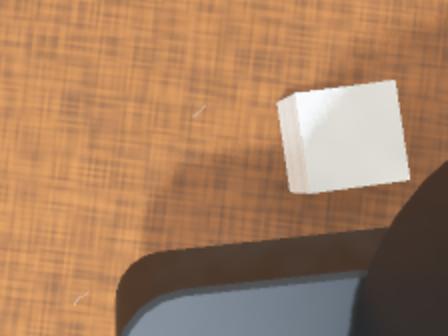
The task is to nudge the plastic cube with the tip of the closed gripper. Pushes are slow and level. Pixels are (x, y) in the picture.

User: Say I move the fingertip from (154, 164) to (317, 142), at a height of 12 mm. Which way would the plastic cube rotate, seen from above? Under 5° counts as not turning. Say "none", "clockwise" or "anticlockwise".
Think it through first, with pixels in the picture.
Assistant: In the picture, it goes mostly right.
The center of mass is at (339, 138).
The push's line passes through the center of mass.
Pushing right, through the center of mass, slides it with almost no turn.
Answer: none
